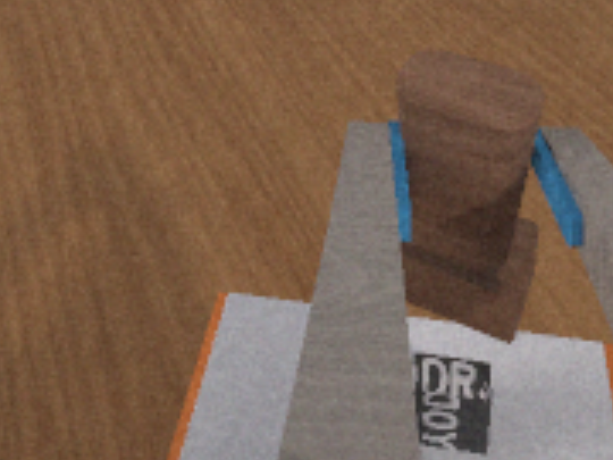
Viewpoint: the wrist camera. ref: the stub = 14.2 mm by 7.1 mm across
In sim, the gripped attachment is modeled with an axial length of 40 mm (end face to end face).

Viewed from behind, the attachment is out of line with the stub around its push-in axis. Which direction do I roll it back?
Counterclockwise
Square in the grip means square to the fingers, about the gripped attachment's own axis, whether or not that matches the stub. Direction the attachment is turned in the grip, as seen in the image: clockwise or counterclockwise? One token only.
clockwise
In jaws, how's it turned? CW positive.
+23.5°
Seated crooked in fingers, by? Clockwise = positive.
+23.5°
